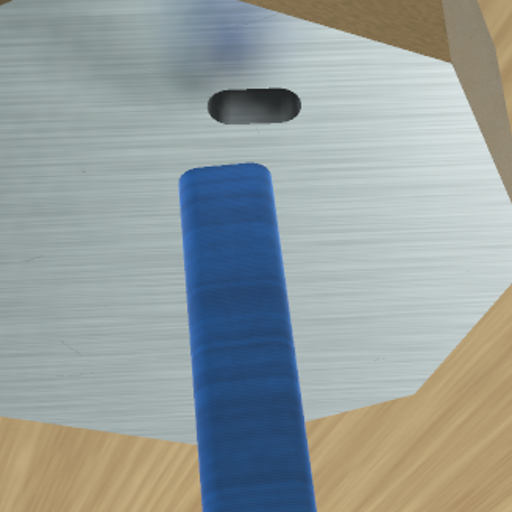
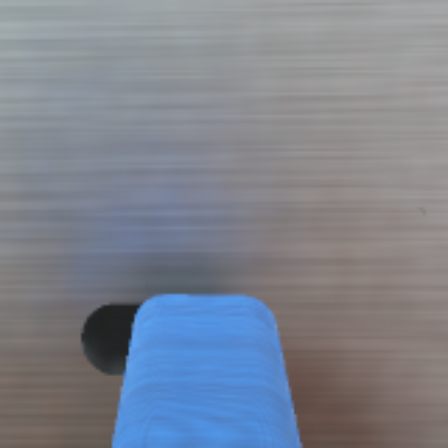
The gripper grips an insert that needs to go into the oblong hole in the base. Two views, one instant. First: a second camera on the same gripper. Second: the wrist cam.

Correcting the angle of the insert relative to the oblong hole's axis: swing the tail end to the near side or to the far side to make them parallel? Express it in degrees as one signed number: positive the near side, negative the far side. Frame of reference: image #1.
-1

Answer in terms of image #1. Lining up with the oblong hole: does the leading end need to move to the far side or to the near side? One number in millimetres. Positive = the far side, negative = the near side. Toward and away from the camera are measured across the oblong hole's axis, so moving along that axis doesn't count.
-1.9

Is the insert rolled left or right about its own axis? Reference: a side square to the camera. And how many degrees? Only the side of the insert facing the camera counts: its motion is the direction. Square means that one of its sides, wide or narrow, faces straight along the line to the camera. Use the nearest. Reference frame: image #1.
1° left
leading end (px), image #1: (224, 176)
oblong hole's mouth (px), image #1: (254, 106)
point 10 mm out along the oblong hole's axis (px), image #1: (255, 193)
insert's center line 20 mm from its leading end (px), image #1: (244, 371)
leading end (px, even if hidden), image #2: (205, 328)
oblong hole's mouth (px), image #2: (151, 339)
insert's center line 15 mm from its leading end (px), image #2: (205, 386)
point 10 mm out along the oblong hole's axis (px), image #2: (161, 373)
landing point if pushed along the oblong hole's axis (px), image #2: (196, 309)
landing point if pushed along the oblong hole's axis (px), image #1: (224, 122)

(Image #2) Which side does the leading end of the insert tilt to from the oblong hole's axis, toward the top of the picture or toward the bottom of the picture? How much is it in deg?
1° up
